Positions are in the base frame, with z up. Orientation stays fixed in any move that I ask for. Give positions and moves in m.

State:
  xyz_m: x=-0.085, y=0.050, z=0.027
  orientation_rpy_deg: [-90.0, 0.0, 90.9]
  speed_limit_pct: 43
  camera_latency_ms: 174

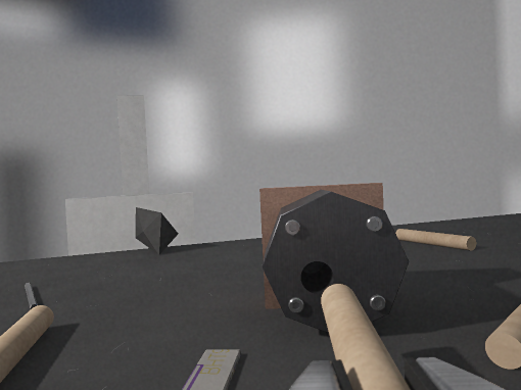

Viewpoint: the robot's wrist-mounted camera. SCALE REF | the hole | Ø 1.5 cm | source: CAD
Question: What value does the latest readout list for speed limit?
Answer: 43%
